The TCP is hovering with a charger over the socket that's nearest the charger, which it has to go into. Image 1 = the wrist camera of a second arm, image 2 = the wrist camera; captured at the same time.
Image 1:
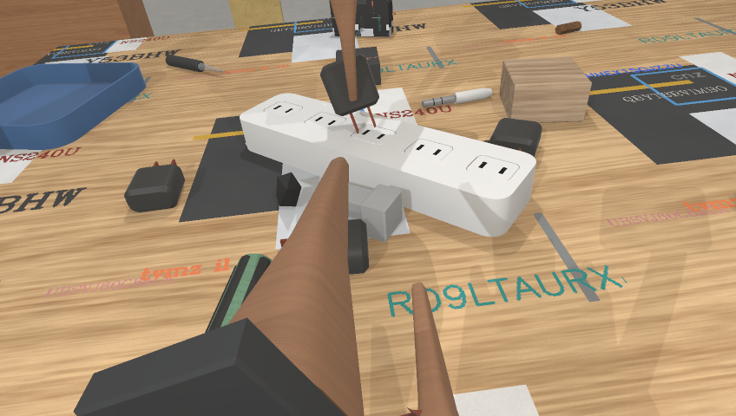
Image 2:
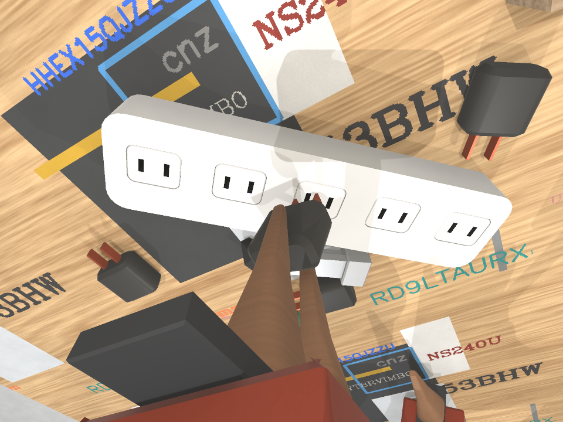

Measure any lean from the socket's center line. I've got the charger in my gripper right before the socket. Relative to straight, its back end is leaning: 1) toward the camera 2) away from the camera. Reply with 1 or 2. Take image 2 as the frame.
1
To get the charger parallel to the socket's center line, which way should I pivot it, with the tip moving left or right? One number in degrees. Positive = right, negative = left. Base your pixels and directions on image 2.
-17
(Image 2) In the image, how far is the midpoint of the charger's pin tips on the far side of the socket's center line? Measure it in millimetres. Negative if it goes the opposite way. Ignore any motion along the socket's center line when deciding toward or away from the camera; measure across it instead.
-2.7
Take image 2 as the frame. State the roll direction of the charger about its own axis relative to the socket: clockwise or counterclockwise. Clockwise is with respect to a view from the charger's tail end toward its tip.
Counterclockwise
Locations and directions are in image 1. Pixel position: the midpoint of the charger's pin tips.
(366, 129)
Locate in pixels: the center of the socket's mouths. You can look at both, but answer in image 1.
(373, 134)
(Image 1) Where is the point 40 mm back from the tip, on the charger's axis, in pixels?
(345, 74)
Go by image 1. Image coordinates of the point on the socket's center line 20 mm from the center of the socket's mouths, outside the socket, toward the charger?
(371, 107)
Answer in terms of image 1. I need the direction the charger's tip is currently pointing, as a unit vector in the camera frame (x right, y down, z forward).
[0.34, 0.83, 0.44]
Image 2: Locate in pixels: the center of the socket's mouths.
(318, 200)
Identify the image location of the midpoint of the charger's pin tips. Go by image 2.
(308, 200)
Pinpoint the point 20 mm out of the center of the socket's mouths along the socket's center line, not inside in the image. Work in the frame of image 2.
(321, 223)
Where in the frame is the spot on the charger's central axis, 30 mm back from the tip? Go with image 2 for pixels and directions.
(292, 233)
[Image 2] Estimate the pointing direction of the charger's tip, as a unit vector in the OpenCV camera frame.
[0.31, -0.54, 0.78]
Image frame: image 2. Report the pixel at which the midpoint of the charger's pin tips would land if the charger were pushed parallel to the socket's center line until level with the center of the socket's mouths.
(307, 198)
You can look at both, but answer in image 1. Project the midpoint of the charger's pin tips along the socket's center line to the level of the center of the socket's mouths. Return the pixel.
(366, 132)
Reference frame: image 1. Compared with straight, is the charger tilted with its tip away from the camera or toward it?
It's tilted with its tip toward the camera.
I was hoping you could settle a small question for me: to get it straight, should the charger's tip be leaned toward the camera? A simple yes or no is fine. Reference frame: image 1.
No
